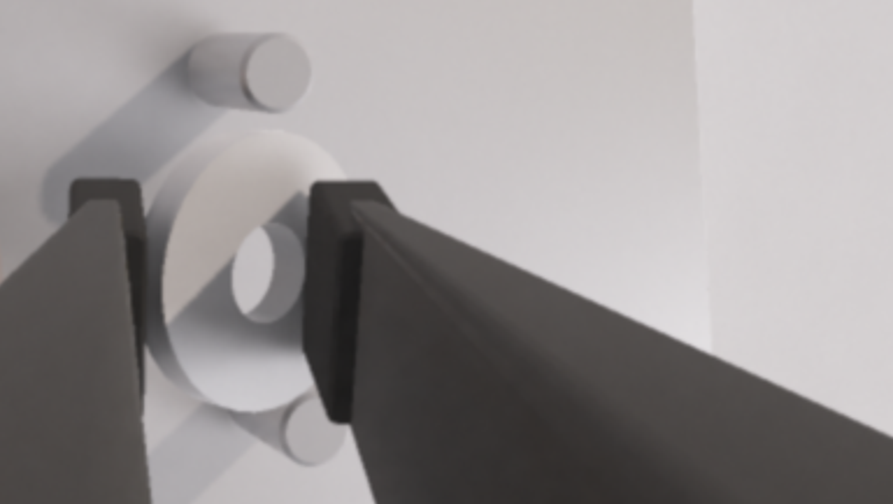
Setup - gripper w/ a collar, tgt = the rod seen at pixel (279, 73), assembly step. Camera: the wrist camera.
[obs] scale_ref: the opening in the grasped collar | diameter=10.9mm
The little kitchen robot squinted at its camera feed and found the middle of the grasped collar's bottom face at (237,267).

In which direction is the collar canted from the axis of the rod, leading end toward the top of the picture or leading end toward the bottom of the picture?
Down
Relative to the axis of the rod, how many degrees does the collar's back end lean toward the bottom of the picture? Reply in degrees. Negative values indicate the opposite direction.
-5
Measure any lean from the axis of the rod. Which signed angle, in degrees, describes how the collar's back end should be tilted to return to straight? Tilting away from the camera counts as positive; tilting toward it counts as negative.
-21°
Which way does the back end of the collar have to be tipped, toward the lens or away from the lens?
Toward the lens
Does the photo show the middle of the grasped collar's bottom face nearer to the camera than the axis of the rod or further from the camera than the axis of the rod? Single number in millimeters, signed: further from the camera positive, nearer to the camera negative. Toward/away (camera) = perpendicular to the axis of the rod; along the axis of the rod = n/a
-3.4
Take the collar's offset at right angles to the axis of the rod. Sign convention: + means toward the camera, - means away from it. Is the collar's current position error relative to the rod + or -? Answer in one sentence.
The error is +.
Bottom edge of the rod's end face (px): (271,107)
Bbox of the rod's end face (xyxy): [246, 38, 311, 108]
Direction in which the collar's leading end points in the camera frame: [-0.61, -0.13, 0.78]
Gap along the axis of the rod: 8.6 mm
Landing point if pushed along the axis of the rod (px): (209,256)
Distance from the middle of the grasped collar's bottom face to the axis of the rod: 22.5 mm
